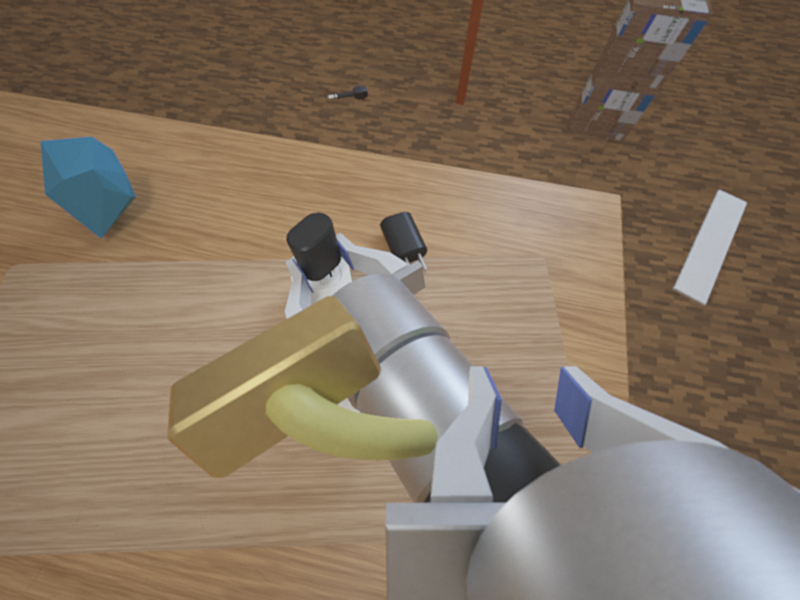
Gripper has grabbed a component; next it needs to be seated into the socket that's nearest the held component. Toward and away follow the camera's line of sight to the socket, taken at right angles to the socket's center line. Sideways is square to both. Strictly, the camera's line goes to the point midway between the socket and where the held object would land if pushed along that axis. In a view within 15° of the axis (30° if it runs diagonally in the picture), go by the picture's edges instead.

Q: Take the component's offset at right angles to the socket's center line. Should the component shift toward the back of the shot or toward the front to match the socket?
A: Toward the back
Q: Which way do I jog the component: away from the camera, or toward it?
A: away
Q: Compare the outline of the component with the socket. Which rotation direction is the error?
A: Counterclockwise
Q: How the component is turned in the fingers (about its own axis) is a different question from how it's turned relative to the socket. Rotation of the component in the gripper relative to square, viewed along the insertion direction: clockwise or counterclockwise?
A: Counterclockwise
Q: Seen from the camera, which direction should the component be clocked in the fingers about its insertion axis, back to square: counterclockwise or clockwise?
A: clockwise
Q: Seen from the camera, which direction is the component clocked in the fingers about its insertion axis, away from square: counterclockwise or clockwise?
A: counterclockwise
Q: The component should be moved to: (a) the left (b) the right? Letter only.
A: a
